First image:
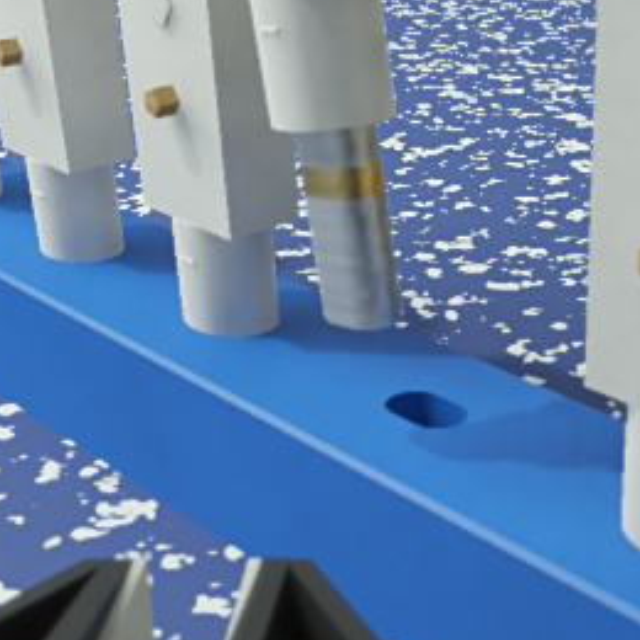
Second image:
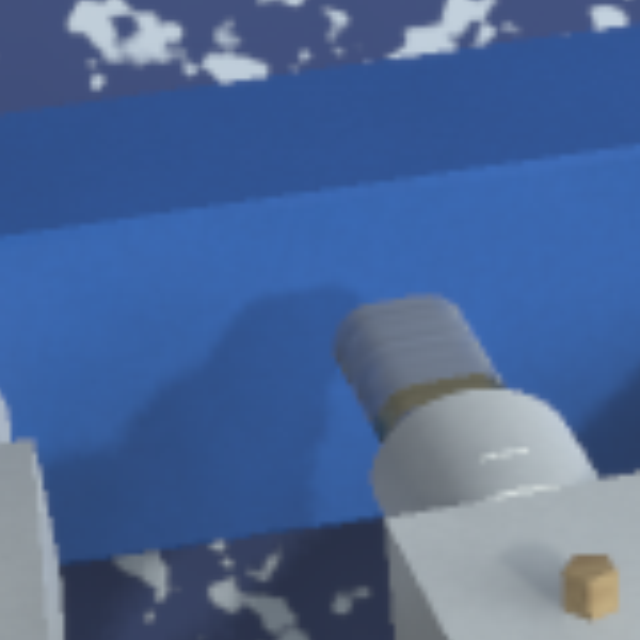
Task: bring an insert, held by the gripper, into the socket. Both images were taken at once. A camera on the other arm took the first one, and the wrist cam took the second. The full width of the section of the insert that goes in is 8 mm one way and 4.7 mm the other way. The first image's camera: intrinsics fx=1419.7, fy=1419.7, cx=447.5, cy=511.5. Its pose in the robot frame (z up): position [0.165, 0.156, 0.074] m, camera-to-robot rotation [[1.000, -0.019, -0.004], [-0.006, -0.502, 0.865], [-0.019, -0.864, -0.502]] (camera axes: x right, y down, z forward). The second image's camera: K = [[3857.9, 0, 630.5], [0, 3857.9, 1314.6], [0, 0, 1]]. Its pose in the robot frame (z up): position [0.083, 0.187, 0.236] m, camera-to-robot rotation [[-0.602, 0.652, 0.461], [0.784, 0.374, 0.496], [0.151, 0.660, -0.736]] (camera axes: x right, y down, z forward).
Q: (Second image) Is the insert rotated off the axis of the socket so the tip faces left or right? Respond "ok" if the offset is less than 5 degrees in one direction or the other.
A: left
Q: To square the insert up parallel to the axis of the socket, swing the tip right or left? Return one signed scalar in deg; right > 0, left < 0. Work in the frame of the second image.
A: 9
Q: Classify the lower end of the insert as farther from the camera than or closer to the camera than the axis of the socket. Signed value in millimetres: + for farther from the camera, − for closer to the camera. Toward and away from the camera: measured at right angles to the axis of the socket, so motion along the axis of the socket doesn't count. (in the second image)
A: -7
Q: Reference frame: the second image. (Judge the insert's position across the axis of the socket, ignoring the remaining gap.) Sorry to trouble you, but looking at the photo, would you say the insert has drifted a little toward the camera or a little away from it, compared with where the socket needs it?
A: toward
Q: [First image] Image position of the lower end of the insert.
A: (364, 319)
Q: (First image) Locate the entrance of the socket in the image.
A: (426, 409)
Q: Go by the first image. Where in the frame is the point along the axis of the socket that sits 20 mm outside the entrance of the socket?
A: (419, 195)
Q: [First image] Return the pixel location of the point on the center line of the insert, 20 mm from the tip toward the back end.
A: (326, 72)
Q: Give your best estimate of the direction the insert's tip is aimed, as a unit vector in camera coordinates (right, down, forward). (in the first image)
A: [0.12, 0.91, 0.40]
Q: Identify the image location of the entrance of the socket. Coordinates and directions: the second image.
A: (406, 354)
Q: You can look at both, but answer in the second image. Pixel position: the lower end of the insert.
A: (397, 334)
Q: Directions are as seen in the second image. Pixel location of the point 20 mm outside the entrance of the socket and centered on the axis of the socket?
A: (444, 517)
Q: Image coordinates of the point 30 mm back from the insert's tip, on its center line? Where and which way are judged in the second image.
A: (540, 583)
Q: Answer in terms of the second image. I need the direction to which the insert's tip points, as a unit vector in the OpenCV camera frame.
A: [-0.30, -0.62, 0.72]
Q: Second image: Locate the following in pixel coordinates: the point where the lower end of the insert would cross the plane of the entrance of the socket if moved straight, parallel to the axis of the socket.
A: (377, 247)
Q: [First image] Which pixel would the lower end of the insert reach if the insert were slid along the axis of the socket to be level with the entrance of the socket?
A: (370, 438)
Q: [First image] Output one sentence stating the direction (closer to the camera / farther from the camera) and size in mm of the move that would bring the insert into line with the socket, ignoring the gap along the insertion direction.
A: Move it 5 mm farther from the camera.
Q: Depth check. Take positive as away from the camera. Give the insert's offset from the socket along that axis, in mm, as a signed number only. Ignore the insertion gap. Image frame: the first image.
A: -5
